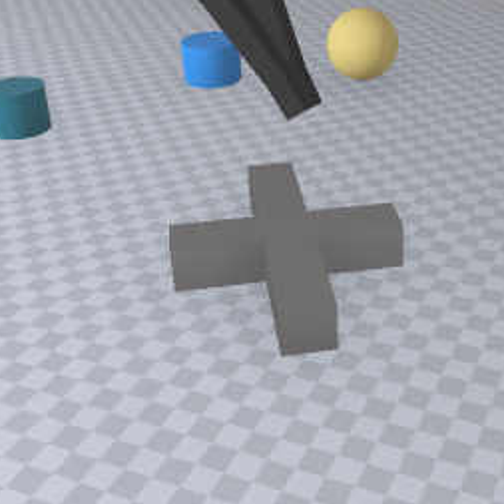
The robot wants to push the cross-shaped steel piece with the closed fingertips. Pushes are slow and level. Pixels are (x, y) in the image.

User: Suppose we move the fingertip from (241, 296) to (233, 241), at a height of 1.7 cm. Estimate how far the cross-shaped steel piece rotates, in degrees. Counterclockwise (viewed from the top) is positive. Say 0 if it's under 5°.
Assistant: -24
